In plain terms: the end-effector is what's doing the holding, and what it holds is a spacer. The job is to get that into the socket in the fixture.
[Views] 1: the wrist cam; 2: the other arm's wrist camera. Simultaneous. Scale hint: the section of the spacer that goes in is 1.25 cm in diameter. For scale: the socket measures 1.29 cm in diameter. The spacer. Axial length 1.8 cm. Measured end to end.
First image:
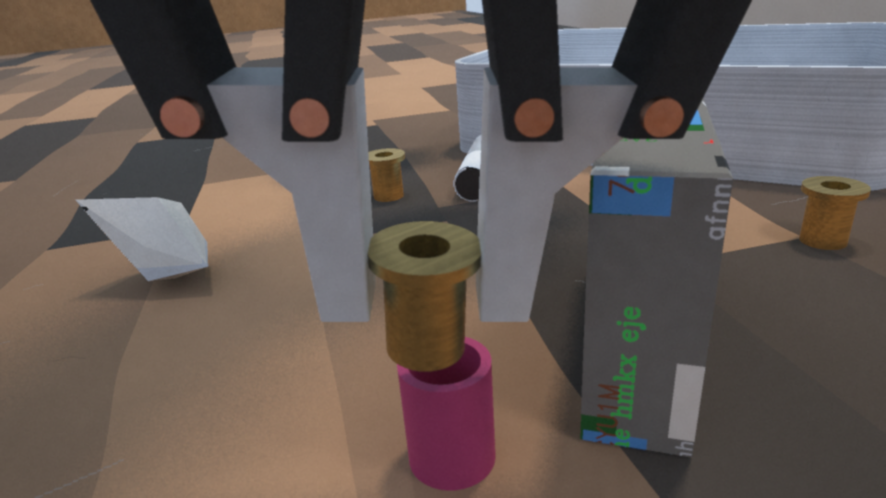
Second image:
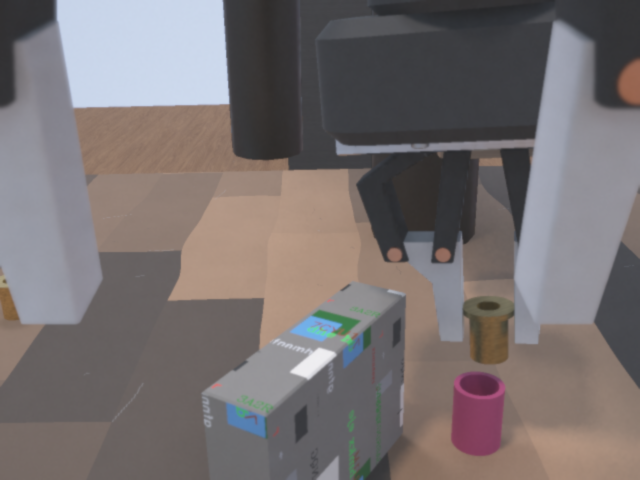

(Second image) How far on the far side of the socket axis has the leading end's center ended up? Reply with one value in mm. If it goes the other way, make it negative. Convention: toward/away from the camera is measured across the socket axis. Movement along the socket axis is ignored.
6.2

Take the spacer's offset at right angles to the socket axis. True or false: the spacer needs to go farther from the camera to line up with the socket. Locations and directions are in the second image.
False

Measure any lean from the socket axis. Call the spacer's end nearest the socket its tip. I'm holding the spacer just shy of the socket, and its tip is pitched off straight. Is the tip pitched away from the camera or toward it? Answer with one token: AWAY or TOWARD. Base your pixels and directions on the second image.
TOWARD

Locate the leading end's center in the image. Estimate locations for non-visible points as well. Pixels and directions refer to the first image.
(425, 345)

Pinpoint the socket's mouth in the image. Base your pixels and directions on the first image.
(444, 361)

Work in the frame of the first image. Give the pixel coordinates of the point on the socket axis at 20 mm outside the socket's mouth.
(435, 259)

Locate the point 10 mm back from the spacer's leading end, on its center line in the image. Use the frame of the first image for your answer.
(425, 292)

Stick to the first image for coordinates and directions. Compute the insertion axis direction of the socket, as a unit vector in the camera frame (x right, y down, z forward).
[0.08, 0.90, 0.43]

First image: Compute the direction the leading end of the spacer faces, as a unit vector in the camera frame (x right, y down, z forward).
[0.00, 0.88, 0.47]

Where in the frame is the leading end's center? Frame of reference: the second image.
(489, 355)

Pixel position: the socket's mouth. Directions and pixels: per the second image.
(479, 384)

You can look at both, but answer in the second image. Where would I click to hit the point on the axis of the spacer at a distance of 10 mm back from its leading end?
(488, 328)

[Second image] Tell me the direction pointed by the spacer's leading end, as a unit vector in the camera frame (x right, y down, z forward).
[0.09, 0.95, 0.31]

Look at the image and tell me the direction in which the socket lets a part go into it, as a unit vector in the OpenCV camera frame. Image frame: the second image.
[0.02, 0.93, 0.36]

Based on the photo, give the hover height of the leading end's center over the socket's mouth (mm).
7.7

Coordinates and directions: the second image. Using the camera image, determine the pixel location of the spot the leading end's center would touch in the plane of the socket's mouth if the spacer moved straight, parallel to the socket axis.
(487, 375)

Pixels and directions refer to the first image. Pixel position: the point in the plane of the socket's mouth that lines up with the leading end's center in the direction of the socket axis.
(429, 384)

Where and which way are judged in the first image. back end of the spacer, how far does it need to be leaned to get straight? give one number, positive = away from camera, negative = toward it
+3°
